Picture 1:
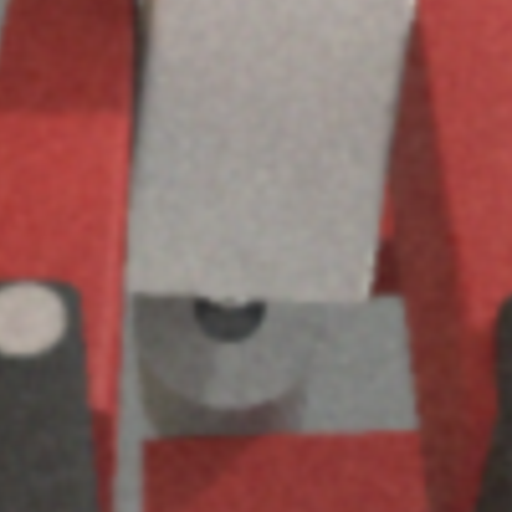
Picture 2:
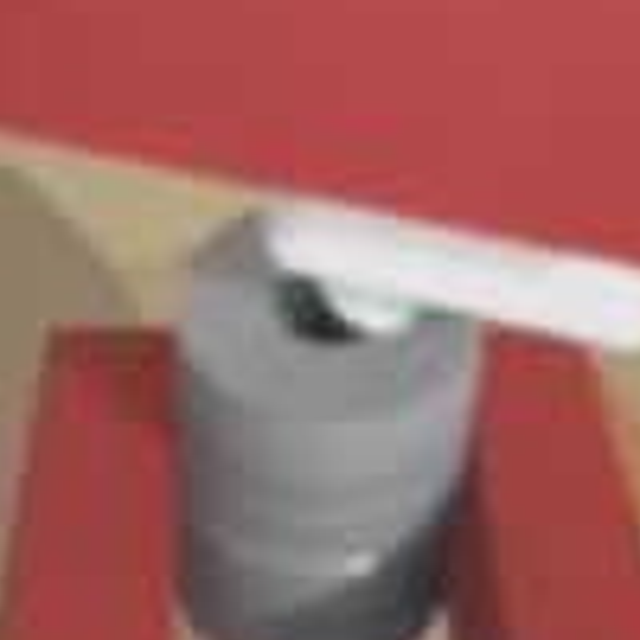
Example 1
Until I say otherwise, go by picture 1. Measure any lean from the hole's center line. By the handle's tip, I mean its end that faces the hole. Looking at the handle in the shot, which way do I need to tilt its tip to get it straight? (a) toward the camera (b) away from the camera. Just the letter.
b

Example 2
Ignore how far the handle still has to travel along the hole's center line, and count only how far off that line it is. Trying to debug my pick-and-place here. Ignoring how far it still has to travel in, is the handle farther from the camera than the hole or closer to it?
Farther

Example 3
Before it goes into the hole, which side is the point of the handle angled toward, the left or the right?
It's angled toward the left.

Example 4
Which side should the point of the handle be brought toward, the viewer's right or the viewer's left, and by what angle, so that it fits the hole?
The viewer's right, 3.6°

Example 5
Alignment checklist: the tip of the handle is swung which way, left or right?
left
